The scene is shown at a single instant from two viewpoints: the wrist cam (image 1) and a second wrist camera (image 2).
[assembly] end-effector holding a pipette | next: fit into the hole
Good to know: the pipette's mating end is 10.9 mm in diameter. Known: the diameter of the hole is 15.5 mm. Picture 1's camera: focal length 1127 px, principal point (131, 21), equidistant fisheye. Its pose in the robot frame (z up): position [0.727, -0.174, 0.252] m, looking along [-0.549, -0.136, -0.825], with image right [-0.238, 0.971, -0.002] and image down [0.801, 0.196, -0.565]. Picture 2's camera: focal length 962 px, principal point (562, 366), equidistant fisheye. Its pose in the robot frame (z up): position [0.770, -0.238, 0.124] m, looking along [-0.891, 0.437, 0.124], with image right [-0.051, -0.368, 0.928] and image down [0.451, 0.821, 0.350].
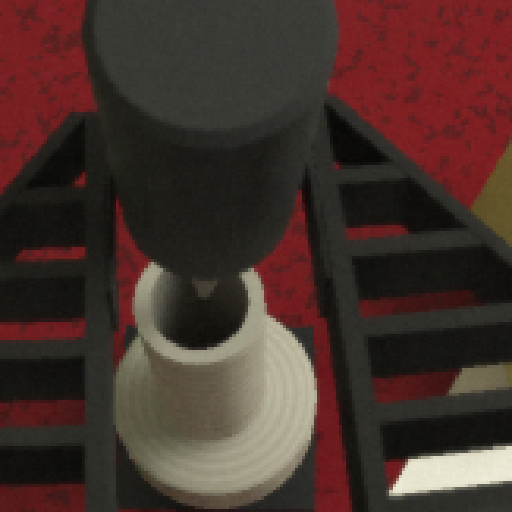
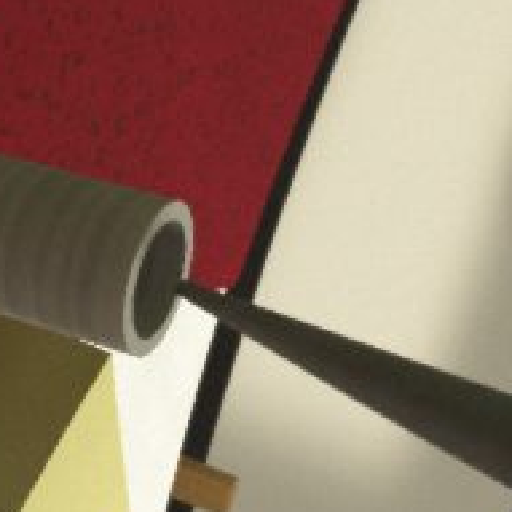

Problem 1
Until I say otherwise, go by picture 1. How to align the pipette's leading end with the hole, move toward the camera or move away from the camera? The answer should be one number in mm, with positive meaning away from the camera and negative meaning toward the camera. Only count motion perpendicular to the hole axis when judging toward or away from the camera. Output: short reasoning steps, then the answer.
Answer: Picture 1: tip at (204, 290), hole at (198, 302)
Picture 2: tip at (180, 286), hole at (160, 279)
Let g be the gap along the axis, d the offset away from picture 1's camera, and s the offset to the right in picture 1
s ≈ 1.1 mm
In picture 1 it looks 1.6 mm out along the axis: 0.35 g + 0.94 d - 0.01 s = 1.6
In picture 2 it looks 2.8 mm out along the axis: 0.93 g + 0.24 d + 0.27 s = 2.8
Solving: g = 2.5 mm, d = 0.8 mm
So: -0.8
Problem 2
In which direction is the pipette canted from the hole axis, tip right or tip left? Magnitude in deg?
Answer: Left, 2°
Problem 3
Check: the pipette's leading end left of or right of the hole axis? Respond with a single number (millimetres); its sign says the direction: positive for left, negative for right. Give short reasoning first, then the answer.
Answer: Tip at (204, 290), hole at (198, 302)
Gap along the axis ≈ 2.4 mm
Pushed straight in, it lands at (205, 296)
Its miss has a component of 7.3 px right
Scale that way ≈ 6.52 px/mm
Offset = 7.3 / 6.52 = 1.1 mm
So: -1.1
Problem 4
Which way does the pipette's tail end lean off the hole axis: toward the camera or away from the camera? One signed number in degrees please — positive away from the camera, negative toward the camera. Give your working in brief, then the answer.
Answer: If it were straight, the pipette would be seen about 21° from end-on
It's seen about 12° from end-on
Its tail end leans 21 - 12 = 9° toward the camera, so its tip points away from the camera
So: -9
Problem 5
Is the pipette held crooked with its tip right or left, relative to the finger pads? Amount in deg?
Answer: 0°
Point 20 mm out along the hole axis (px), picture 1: (190, 252)
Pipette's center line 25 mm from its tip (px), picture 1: (205, 251)
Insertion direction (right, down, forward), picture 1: [0.11, 0.57, 0.82]
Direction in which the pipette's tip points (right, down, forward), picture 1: [0.06, 0.43, 0.90]
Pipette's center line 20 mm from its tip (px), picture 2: (316, 350)
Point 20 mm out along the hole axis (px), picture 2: (306, 322)
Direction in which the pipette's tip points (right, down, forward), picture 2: [-0.91, -0.40, 0.03]
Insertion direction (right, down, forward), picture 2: [-0.96, -0.27, -0.06]
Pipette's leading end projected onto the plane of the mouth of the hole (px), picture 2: (163, 281)
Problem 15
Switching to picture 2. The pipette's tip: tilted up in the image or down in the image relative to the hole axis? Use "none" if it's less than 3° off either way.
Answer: Up
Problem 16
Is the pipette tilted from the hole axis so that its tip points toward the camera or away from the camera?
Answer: Away
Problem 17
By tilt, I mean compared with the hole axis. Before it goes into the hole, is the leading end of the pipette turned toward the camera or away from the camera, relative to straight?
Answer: away
